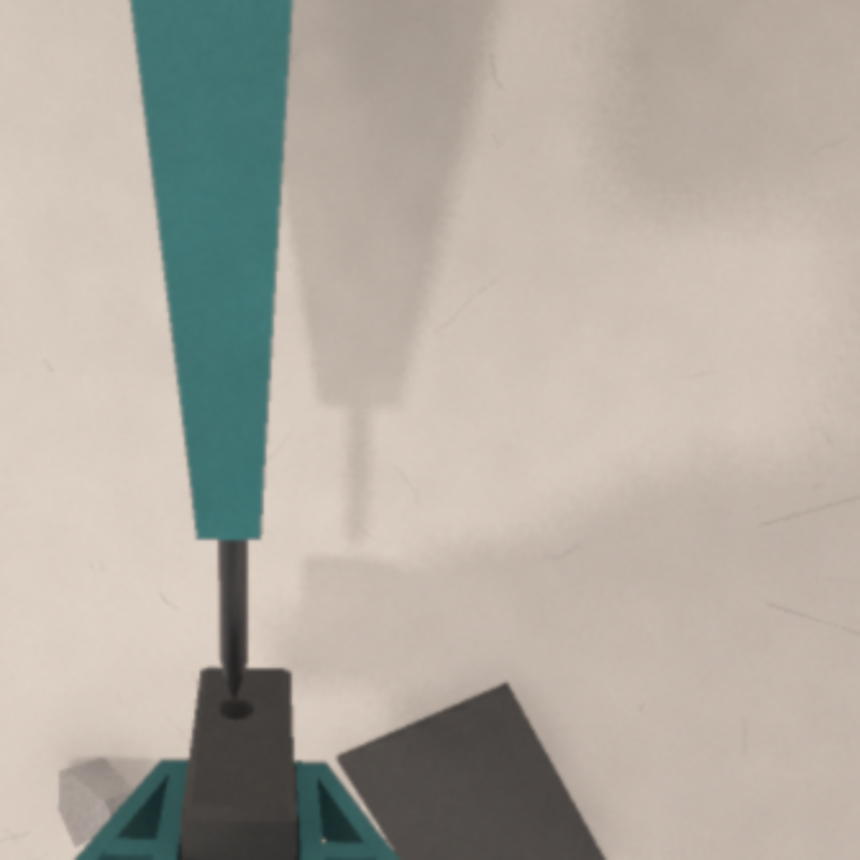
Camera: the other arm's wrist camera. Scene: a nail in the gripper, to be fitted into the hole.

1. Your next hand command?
It's lined up and straight, so guide it straight in.
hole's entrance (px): (236, 709)
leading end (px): (234, 697)
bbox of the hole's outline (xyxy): [218, 698, 253, 719]
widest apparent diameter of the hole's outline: 35 px
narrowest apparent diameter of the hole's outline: 21 px
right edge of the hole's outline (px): (254, 708)
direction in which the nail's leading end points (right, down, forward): [0.00, 0.96, 0.29]
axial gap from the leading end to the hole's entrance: 1.9 mm
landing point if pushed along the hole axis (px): (234, 708)
